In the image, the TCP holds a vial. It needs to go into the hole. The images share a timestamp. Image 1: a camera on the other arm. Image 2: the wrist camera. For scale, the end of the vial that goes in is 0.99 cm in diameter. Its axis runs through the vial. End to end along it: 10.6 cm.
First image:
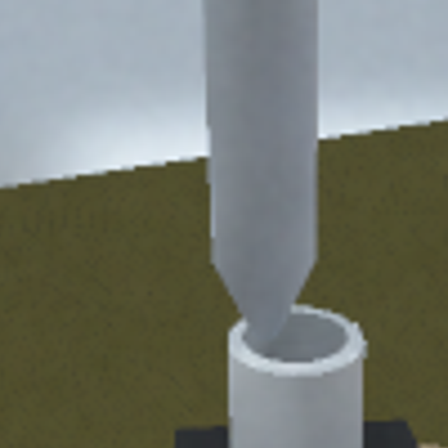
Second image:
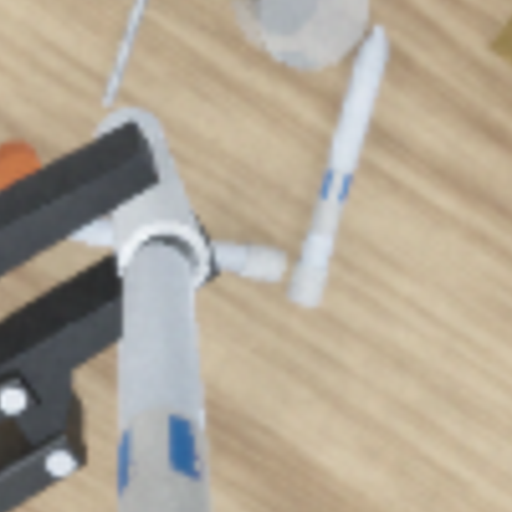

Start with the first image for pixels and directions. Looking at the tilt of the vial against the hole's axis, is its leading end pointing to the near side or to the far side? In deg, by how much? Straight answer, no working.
Far side, 6 degrees
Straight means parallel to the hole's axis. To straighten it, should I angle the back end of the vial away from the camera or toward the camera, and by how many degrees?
Away from the camera, 6 degrees
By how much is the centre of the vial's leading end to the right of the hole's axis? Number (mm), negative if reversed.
-2.9
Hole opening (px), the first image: (295, 336)
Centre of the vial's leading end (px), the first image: (265, 333)
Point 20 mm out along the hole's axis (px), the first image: (294, 144)
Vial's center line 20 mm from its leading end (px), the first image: (262, 150)
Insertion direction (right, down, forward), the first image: [0.04, 0.93, 0.35]
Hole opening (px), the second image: (164, 264)
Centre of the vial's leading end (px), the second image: (156, 249)
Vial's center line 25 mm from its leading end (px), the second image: (158, 329)
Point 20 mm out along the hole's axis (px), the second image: (180, 321)
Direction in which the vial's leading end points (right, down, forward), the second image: [0.09, -0.43, 0.90]
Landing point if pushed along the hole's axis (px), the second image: (156, 248)
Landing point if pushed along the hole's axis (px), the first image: (265, 336)
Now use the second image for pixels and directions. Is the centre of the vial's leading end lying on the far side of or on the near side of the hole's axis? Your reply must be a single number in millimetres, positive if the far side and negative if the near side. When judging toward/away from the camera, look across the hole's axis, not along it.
-2.9
